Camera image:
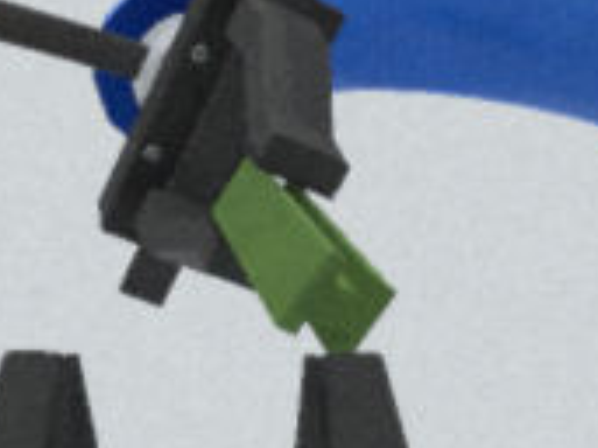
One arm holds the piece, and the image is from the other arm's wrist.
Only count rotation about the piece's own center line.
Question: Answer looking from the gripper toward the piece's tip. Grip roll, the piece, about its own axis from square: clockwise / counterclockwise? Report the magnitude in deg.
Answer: Counterclockwise, 8.4°

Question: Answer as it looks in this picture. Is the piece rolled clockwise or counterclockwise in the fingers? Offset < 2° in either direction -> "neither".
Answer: Clockwise

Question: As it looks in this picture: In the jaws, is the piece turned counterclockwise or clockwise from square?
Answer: Clockwise
